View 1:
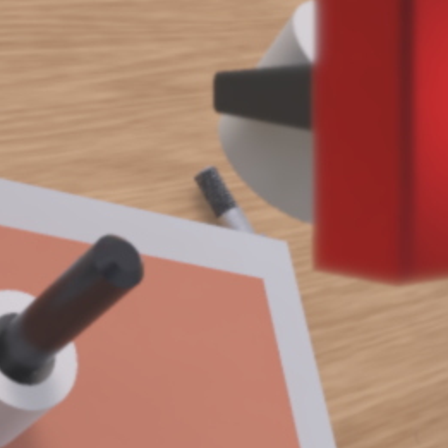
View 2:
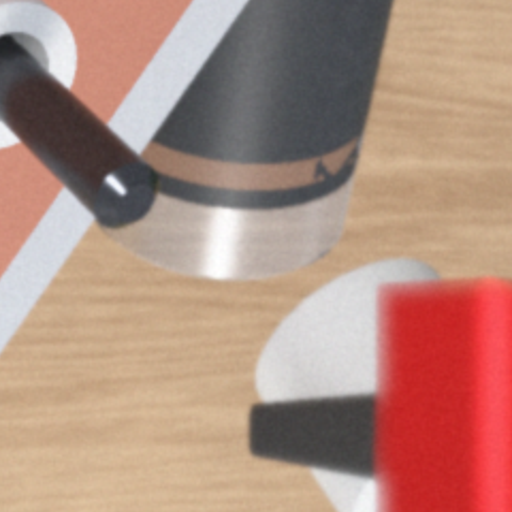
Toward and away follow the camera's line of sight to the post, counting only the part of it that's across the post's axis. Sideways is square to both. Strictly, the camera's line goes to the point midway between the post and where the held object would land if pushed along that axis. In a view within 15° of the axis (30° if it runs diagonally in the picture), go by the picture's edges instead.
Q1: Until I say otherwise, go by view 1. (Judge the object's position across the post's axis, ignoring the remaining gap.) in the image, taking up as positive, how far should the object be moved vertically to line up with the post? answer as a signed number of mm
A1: +4.4 mm
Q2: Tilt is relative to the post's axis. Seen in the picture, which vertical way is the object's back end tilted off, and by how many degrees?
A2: Up, 9°
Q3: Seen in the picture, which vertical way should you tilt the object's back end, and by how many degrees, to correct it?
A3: Down, 9°
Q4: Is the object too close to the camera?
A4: Yes.
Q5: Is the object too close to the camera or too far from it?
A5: Too close
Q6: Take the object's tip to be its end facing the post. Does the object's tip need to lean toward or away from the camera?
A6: It needs to lean away from the camera.
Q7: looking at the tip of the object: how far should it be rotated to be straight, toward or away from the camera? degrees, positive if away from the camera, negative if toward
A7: +4°
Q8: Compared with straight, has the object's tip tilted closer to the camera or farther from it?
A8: Closer to the camera.
